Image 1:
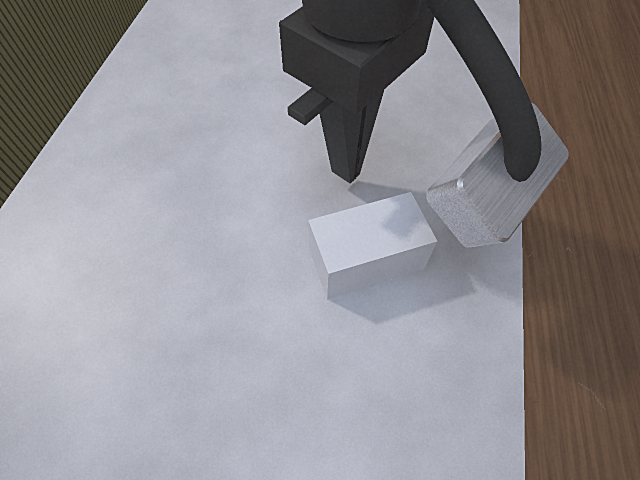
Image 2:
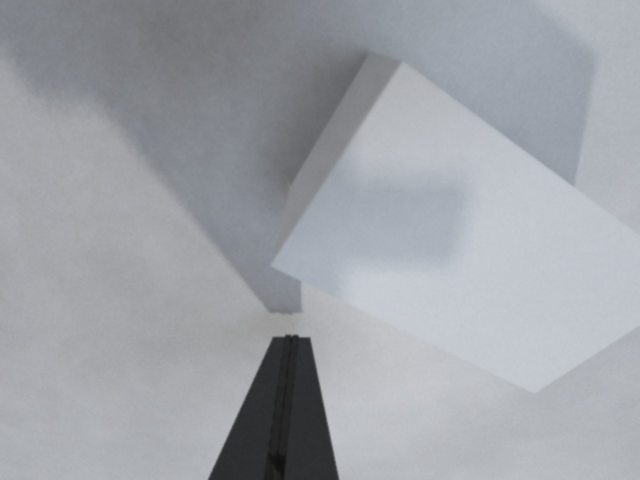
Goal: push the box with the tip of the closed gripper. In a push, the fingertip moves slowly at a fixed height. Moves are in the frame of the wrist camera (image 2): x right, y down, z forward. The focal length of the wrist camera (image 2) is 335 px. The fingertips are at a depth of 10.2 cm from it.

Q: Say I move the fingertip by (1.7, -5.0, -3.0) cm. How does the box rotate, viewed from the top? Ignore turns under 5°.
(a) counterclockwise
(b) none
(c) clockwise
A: c
